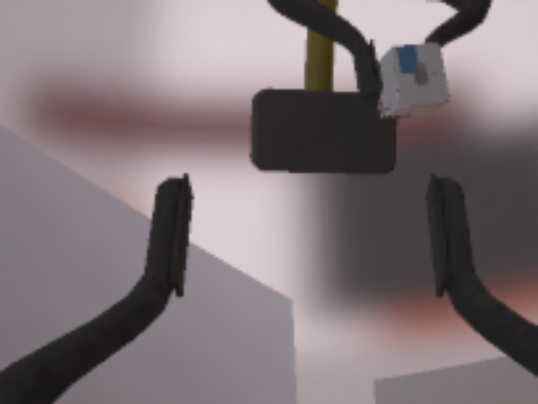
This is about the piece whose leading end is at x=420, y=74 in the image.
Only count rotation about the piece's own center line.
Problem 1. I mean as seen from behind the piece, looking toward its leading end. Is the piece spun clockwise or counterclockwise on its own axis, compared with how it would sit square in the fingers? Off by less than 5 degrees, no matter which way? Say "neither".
clockwise

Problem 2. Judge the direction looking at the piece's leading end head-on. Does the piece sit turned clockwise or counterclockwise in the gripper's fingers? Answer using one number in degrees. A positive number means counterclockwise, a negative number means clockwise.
8

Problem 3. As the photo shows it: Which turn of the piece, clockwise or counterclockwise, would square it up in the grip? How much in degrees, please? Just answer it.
8 degrees clockwise

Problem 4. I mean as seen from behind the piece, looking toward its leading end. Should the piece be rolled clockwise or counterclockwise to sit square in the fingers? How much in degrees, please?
8 degrees counterclockwise
